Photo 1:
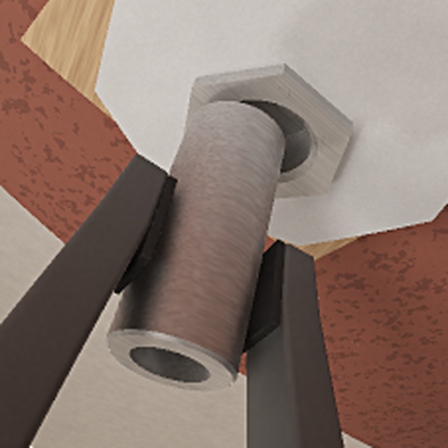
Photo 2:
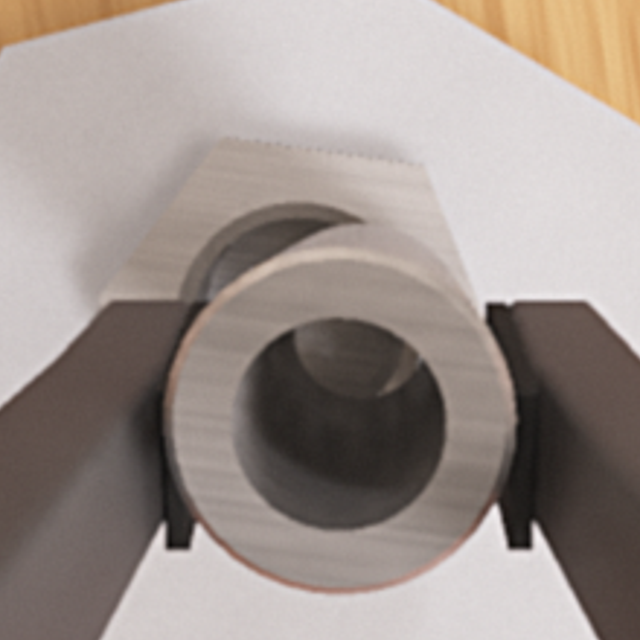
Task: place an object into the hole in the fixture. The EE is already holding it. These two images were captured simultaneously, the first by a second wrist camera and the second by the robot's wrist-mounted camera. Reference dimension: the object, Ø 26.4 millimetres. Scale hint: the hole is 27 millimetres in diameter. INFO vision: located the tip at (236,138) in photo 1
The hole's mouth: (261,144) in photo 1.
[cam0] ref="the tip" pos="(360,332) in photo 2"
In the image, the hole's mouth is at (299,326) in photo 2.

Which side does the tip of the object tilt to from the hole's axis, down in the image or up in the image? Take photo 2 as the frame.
down
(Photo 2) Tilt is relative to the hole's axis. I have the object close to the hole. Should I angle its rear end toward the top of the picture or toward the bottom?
Bottom
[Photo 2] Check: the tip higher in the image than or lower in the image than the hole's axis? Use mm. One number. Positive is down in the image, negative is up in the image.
0.2
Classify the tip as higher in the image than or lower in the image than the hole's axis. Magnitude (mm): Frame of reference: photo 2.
lower, 0.2 mm
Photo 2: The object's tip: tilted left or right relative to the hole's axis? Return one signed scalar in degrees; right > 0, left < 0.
1.5
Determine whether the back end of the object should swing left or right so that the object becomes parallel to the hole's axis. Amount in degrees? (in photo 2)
right, 1.5°
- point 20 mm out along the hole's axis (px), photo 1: (247,197)
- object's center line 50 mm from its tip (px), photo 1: (188,300)
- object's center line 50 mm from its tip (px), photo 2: (346,393)
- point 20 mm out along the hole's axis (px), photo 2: (291,349)
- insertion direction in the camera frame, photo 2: [0.01, -0.12, 0.99]
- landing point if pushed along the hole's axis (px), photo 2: (360,328)
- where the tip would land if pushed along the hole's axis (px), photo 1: (239,129)
